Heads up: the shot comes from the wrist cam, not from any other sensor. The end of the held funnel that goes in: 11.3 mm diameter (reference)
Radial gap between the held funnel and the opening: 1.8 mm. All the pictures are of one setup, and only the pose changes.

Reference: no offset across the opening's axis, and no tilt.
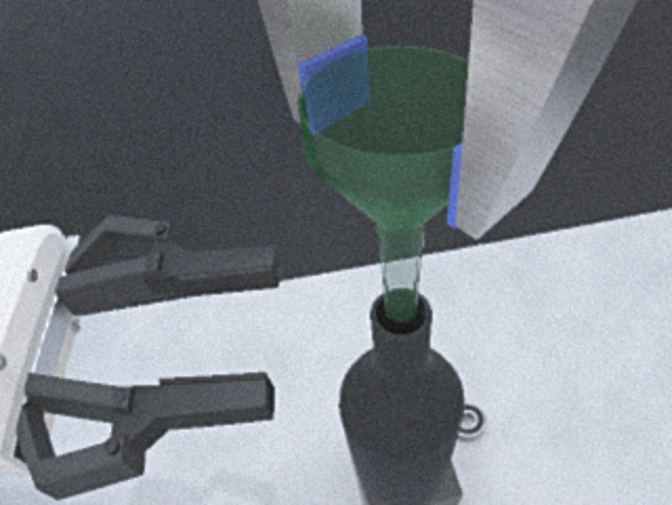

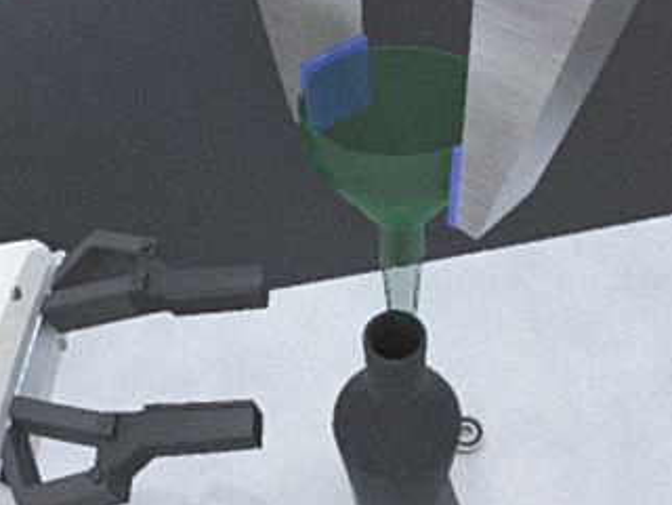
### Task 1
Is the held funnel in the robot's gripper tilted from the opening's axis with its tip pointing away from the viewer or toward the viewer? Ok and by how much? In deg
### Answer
0.3° away

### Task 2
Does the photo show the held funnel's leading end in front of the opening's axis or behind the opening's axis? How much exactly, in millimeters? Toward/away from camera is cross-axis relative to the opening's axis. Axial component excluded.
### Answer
9 mm behind

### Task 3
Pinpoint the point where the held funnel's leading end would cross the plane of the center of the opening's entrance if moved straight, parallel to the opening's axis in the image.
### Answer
(402, 308)

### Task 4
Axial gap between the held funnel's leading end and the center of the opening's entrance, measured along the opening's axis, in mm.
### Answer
0 mm

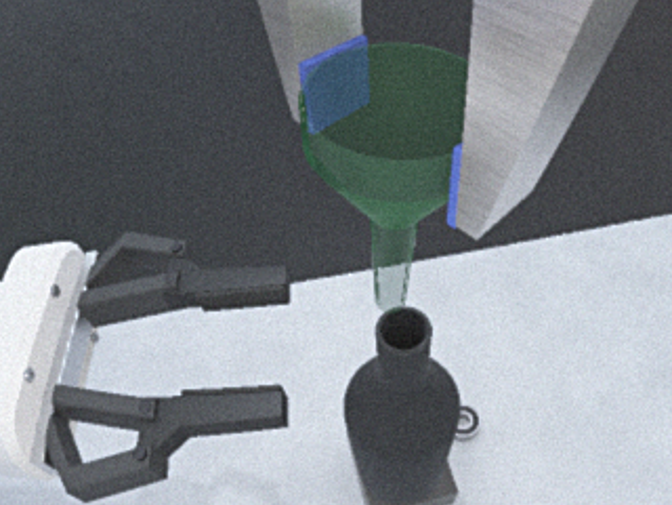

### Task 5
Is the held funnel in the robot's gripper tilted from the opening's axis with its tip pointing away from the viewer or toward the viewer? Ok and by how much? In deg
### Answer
2.1° away

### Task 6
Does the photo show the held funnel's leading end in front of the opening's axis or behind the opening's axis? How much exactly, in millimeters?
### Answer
0 mm

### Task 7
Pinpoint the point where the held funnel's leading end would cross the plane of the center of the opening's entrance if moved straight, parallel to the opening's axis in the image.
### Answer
(390, 329)

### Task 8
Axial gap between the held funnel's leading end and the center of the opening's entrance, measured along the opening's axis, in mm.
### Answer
17 mm

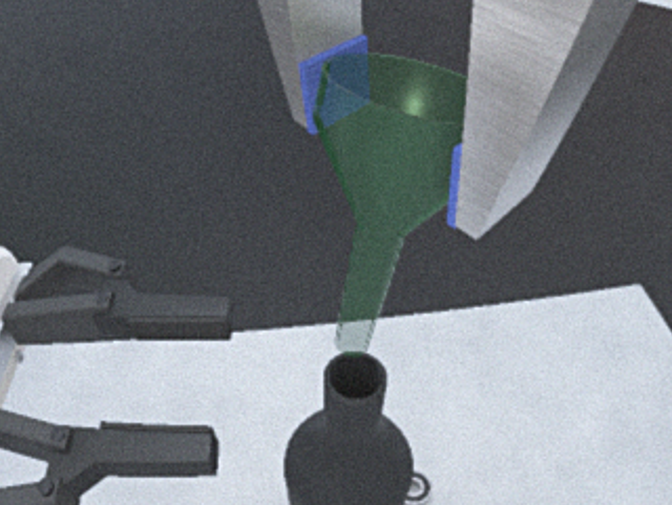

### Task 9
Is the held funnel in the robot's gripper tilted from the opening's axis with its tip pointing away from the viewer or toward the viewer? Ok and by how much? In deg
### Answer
7.7° toward

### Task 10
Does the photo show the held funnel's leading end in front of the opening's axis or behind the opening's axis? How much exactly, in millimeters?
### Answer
3 mm behind

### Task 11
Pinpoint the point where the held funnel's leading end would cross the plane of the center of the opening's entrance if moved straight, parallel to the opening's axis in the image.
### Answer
(349, 367)

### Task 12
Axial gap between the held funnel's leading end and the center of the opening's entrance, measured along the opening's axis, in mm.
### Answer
11 mm

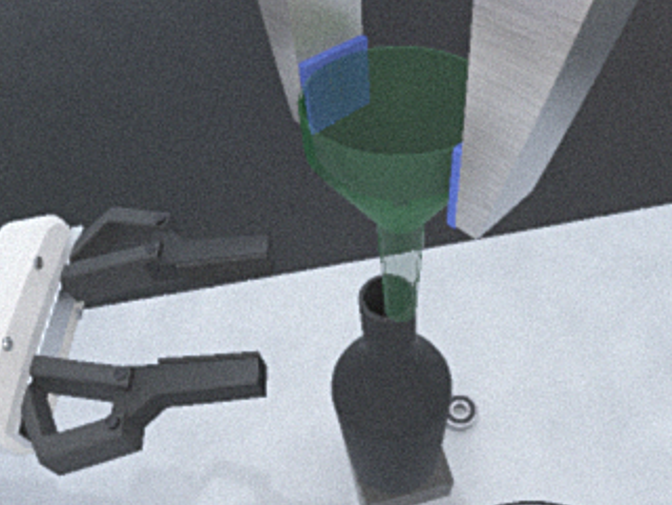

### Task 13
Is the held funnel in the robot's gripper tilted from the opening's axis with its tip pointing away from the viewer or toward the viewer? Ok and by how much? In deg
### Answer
0.0°

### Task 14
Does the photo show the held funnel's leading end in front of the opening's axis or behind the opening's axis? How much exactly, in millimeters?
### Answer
8 mm in front

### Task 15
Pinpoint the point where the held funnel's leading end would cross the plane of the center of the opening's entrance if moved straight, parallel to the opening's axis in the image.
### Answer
(401, 319)

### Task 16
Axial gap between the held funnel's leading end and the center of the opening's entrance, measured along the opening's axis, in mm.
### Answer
6 mm

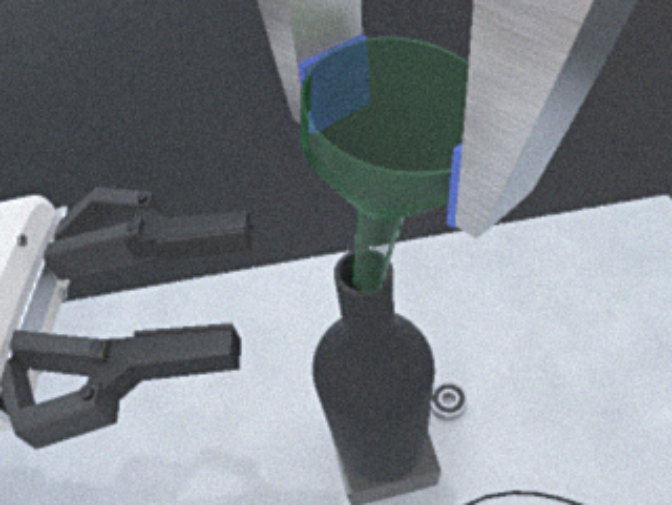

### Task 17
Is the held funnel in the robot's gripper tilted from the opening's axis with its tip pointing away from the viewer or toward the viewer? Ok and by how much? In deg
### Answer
9.3° away

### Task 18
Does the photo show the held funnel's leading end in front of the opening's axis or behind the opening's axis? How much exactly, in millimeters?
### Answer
4 mm in front

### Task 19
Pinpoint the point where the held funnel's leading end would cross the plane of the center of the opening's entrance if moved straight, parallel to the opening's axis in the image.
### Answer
(368, 281)

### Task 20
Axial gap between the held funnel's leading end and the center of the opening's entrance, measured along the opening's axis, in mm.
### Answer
1 mm
